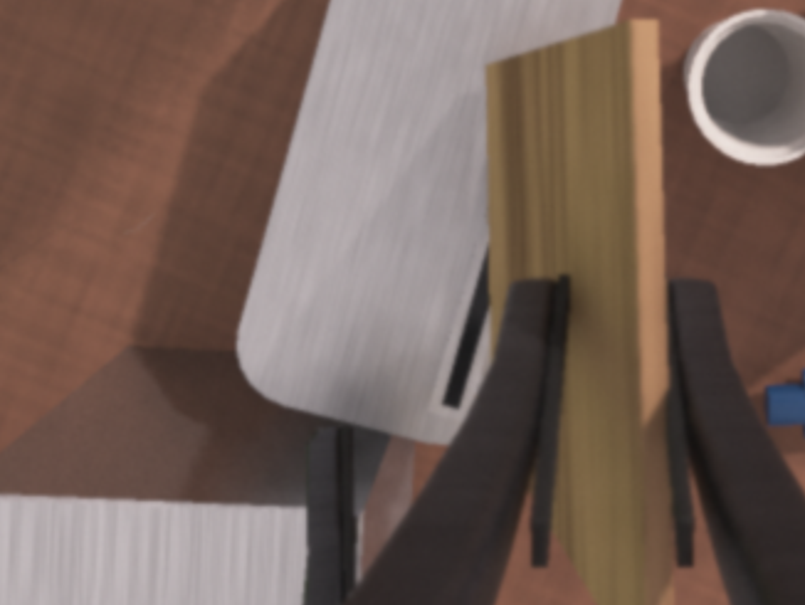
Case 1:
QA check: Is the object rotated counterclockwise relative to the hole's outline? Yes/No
Yes
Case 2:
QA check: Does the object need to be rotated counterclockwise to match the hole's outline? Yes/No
No
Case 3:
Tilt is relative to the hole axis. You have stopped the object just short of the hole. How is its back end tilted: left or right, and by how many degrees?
Right, 14°
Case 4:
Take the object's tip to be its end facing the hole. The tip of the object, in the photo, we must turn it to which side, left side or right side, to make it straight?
right
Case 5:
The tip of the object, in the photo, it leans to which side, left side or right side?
left
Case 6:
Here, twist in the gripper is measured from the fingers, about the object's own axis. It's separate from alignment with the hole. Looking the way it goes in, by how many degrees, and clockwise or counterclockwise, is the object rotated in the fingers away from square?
It's rotated 2° counterclockwise away from square.
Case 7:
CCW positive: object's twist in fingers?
+2°
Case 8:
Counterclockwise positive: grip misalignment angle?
+2°
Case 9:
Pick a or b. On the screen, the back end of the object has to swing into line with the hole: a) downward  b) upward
a
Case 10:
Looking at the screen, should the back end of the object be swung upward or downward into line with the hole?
downward
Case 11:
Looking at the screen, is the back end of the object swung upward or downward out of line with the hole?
upward
